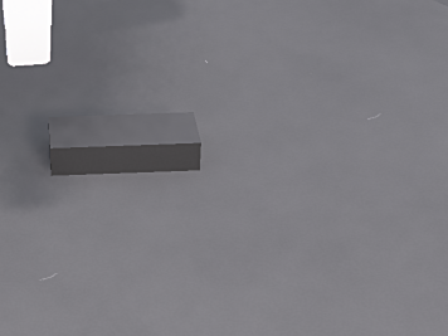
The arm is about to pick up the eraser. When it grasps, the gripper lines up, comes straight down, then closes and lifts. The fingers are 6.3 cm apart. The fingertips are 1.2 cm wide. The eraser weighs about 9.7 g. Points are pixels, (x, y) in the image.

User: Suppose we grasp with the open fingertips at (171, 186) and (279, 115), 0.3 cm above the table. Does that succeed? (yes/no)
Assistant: no
